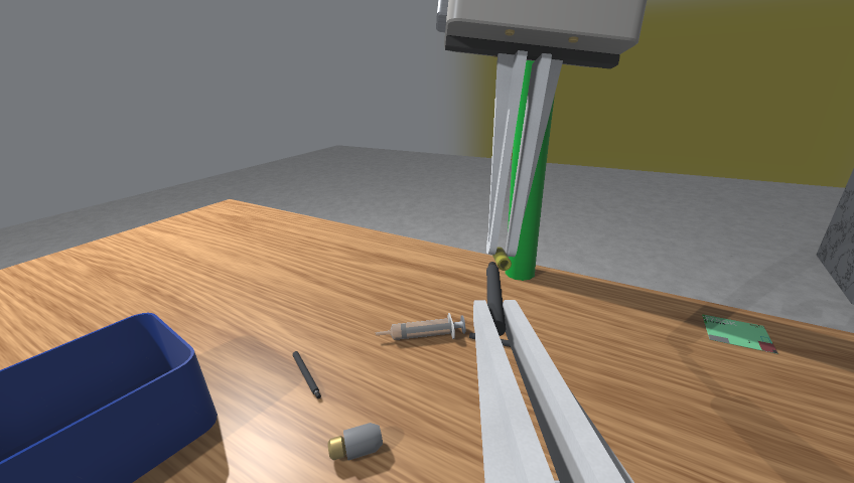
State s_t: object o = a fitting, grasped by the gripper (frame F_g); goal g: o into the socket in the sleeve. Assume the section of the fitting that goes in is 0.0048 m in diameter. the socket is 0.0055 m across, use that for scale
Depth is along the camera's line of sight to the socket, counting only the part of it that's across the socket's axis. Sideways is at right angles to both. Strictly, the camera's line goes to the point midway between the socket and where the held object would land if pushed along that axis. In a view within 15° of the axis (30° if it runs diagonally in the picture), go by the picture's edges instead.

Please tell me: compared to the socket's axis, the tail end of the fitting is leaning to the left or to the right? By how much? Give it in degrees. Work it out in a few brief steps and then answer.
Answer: Leading end at [492, 265]
50 mm back along its center line: [494, 298]
If it were straight, that would be at [507, 299]
The difference has a component of 11.3 px to the left
At about 2.11 px/mm, that's 11.3 / 2.11 = 5.4 mm
Its tail end leans asin(5.4 / 50) = 6° that way, so its leading end points to the right
Answer: left, 6°

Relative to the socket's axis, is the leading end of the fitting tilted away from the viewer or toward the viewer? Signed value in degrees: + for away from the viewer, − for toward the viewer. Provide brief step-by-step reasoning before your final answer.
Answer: Leading end at [492, 265]
50 mm back along its center line: [494, 298]
If it were straight, that would be at [507, 299]
The difference has a component of 5.7 px toward the viewer
At about 1.93 px/mm, that's 5.7 / 1.93 = 3.0 mm
Its tail end leans asin(3.0 / 50) = 3° that way, so its leading end points away from the viewer
Answer: 3
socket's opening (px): [504, 264]
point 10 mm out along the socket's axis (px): [507, 269]
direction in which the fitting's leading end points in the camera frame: [0.14, -0.26, 0.95]
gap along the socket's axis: 0.9 mm
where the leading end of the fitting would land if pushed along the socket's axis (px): [492, 264]
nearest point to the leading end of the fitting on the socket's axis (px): [504, 264]
